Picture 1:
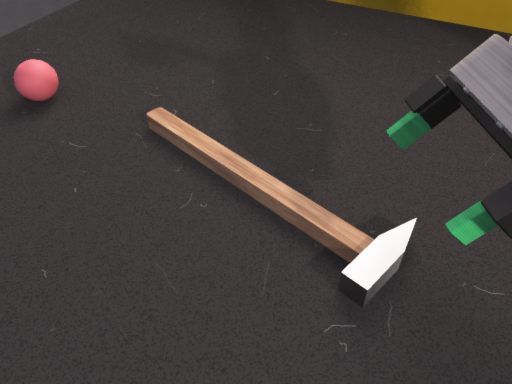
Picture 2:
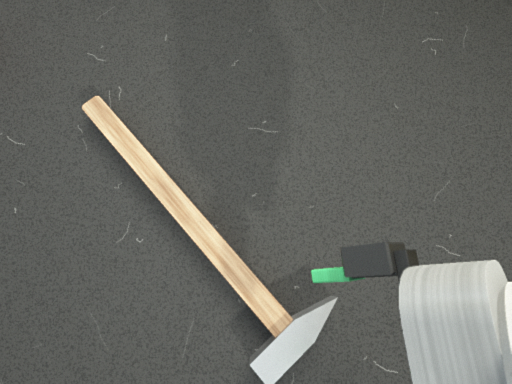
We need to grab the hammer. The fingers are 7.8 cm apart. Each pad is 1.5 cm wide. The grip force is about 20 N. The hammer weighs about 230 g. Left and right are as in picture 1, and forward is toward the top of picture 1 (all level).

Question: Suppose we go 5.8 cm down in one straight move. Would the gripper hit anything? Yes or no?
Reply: No
